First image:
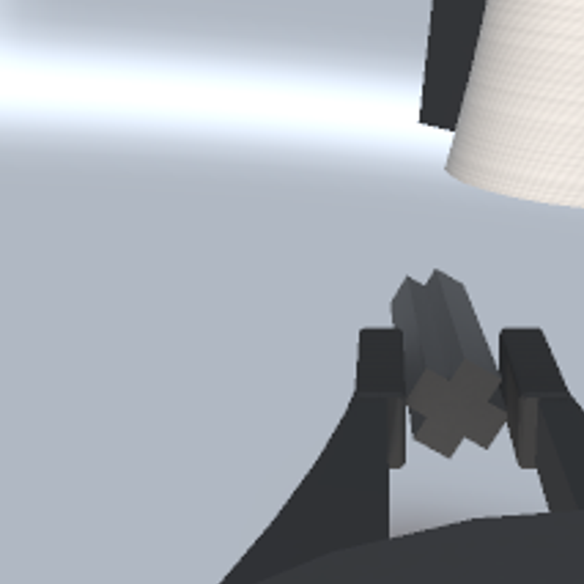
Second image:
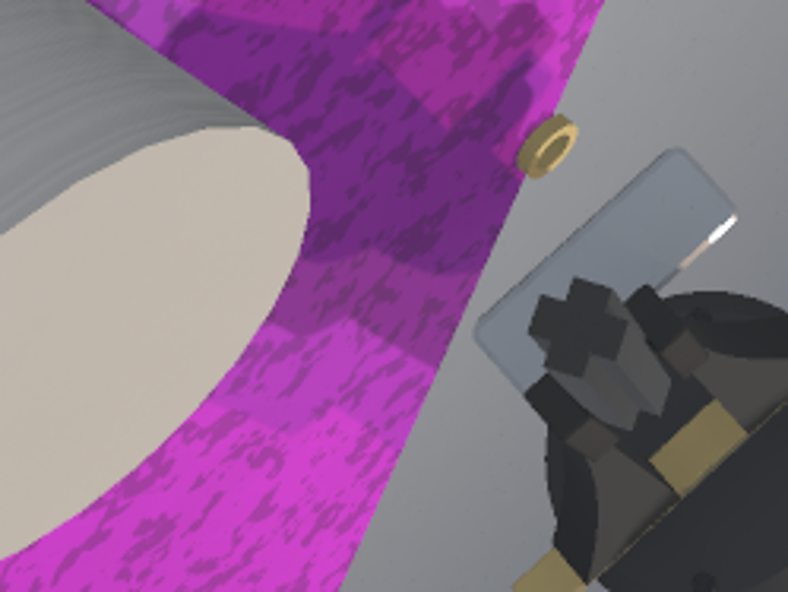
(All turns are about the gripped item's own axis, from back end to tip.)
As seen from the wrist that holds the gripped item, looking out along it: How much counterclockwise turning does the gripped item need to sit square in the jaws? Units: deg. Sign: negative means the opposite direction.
31
